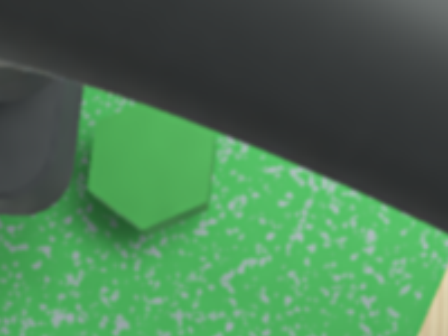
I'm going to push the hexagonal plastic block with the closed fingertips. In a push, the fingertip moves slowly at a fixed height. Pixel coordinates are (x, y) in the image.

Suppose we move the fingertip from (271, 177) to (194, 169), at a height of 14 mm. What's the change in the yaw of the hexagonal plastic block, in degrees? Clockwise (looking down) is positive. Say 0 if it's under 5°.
0
